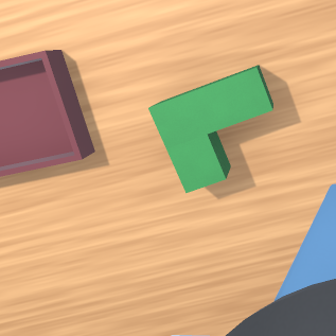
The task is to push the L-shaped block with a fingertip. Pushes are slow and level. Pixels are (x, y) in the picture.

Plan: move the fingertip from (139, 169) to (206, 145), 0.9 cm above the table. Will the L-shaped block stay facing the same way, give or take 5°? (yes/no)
no
